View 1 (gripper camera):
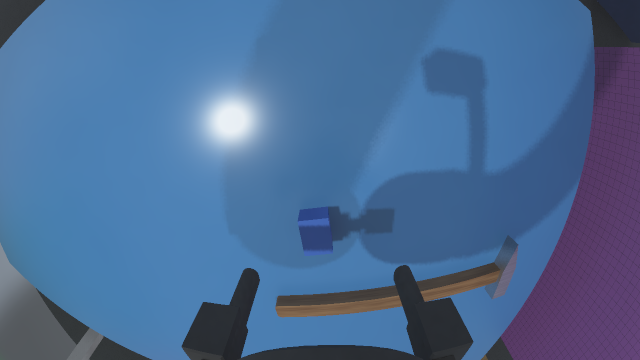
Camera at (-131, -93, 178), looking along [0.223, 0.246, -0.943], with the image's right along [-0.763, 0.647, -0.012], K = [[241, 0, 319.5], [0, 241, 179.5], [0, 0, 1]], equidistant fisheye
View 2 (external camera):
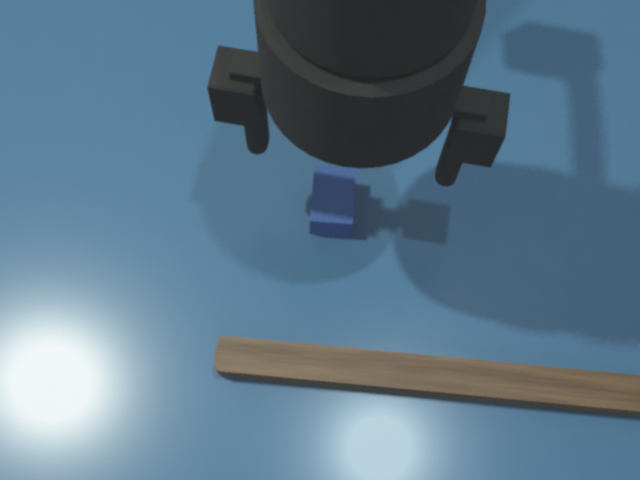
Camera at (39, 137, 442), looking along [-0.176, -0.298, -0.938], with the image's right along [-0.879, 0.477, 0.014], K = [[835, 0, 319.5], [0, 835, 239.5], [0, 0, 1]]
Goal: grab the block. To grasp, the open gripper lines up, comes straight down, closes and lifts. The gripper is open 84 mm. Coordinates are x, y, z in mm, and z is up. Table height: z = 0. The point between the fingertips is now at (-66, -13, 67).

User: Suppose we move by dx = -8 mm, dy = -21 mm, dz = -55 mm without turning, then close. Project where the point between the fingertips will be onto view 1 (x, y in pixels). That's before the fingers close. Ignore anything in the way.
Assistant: (316, 208)

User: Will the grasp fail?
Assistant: Yes
